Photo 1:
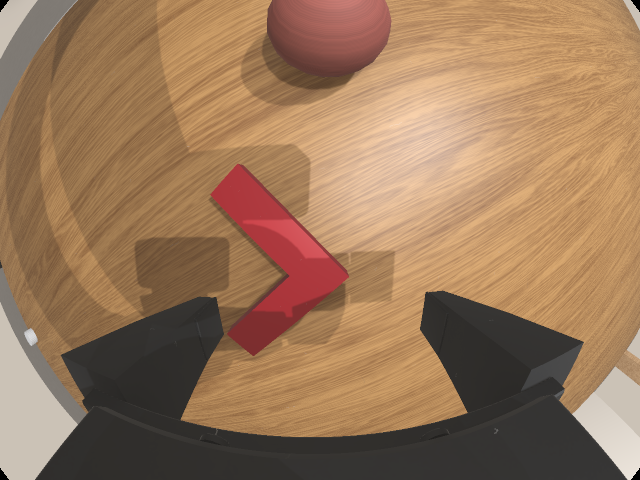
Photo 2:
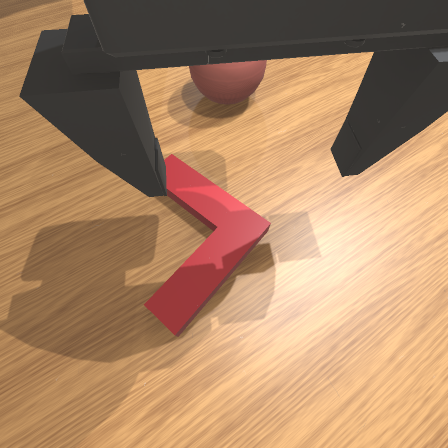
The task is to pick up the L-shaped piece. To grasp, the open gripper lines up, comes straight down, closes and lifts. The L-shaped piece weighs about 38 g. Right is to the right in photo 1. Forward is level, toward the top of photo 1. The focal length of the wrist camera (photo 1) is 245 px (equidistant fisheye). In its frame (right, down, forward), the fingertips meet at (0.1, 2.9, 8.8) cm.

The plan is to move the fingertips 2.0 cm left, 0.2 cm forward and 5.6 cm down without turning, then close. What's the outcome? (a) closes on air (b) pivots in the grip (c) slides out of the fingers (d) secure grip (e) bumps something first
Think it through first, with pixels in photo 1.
Open fingertips: (222, 266) and (353, 264)
Their height above the table: 0.6 cm
Way in: clear.
The fingers overlap it by 0.6 cm from their tips.
Width at the pads: 4.3 cm
Once gripped, the pads press on it about 20° from head-on.
Weight: about 38 g
Center of mass: (275, 270), 2.0 cm horizontally from the middle of where it's gripped
The pads can hold that.
Answer: d

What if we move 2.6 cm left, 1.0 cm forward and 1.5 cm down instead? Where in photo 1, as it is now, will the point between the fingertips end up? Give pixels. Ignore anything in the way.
(259, 278)

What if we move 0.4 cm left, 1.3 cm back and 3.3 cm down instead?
(313, 308)

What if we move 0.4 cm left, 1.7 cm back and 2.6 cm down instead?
(313, 321)

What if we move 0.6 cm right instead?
(337, 317)
